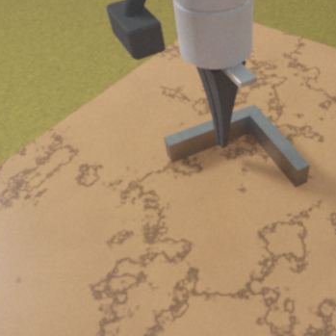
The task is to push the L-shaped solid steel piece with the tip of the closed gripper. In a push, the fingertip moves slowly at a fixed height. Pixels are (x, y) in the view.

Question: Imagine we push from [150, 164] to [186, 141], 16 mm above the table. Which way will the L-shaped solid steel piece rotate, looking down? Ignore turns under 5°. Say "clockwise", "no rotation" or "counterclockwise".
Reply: clockwise

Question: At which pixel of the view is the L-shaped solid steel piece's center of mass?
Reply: [242, 139]

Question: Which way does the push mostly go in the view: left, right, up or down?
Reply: right
